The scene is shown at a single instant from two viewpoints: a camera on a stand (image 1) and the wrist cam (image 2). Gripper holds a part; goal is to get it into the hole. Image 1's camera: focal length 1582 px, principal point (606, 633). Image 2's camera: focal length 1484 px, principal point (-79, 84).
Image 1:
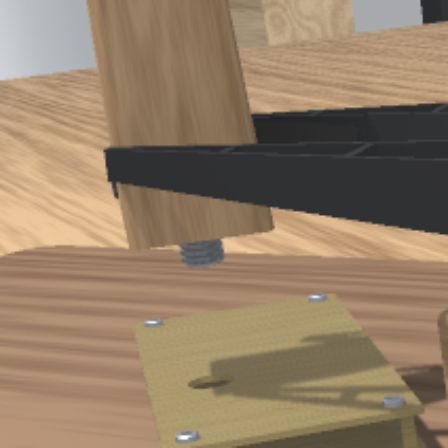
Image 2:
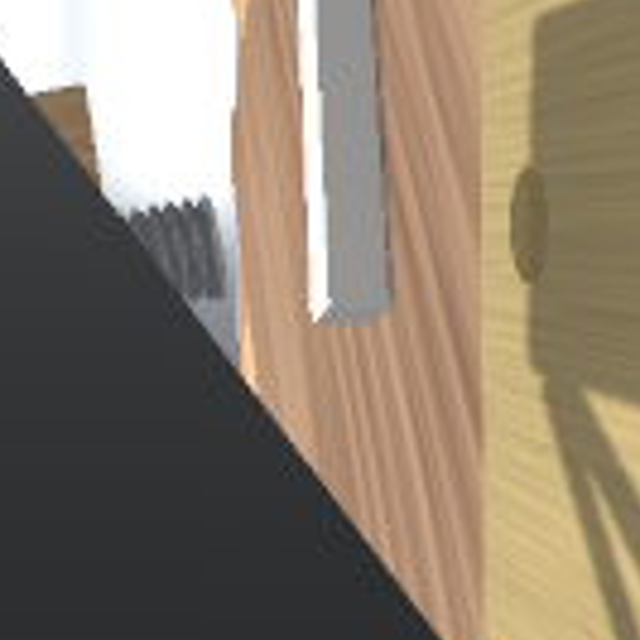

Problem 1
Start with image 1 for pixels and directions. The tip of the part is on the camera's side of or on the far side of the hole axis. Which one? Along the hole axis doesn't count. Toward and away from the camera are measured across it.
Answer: Camera's side
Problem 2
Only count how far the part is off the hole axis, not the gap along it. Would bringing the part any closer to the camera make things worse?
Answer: Yes
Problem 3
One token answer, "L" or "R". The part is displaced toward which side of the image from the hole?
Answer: R
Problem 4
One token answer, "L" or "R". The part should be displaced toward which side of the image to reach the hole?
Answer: L
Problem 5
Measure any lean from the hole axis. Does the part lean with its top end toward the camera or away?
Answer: toward
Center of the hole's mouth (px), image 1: (211, 381)
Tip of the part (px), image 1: (203, 259)
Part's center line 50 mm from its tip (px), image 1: (162, 33)
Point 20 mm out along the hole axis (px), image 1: (195, 298)
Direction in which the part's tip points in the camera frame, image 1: [0.03, 0.81, 0.58]
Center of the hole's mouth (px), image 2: (528, 225)
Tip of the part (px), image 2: (216, 247)
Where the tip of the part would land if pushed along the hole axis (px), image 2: (541, 256)
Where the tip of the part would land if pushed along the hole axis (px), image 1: (227, 382)
